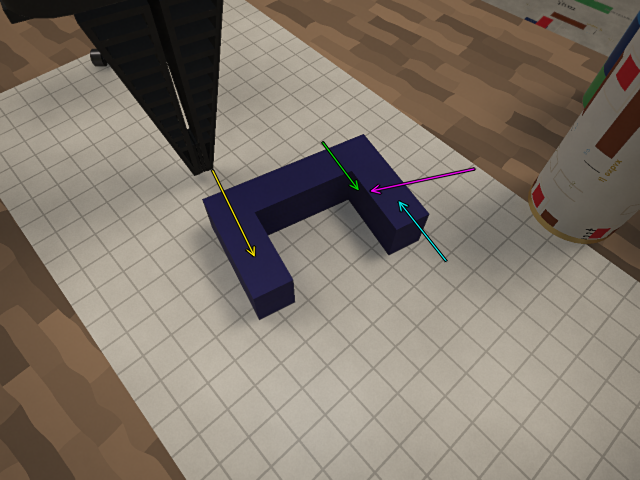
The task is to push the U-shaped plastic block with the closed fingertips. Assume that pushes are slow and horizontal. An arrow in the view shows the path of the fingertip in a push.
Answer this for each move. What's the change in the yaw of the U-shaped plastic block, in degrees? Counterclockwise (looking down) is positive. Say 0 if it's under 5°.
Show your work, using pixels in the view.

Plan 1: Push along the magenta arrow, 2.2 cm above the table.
Center of mass: (309, 211)
Path: (474, 169) to (371, 190)
The line of the push goes through the center of mass.
That leaves almost no lever to turn it.
Answer: 0
